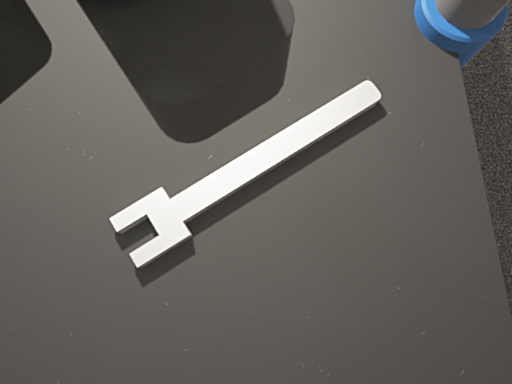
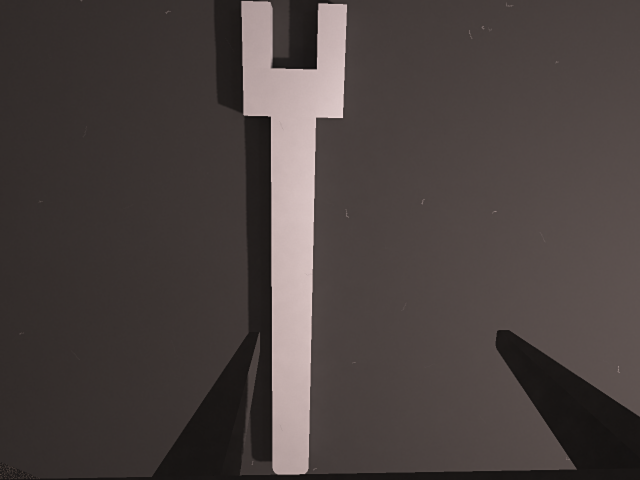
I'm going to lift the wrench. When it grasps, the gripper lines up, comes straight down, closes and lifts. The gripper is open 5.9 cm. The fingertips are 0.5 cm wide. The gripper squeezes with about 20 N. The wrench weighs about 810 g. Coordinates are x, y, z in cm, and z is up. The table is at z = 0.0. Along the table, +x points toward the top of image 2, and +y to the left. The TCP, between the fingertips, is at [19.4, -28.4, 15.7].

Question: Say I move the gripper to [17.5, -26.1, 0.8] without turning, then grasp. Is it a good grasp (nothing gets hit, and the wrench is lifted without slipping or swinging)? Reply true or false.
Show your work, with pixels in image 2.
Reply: Open fingertips: [245, 243] and [348, 243]
Their height above the table: 0.8 cm
Way in: clear.
The fingers overlap it by 0.6 cm from their tips.
Width at the pads: 2.3 cm
Once gripped, the pads press on it head-on.
Weight: about 810 g
Center of mass: [292, 248], 0.4 cm horizontally from the middle of where it's gripped
The pads can hold that.
Answer: true

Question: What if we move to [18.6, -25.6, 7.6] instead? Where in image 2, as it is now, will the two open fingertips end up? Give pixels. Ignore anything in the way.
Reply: [211, 263] and [351, 263]

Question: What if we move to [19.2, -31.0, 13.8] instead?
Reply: [354, 311] and [555, 310]

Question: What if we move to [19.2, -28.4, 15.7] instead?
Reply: [260, 346] and [495, 343]

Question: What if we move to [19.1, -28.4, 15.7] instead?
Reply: [260, 350] and [494, 348]

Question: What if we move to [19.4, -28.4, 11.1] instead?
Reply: [273, 274] and [442, 273]
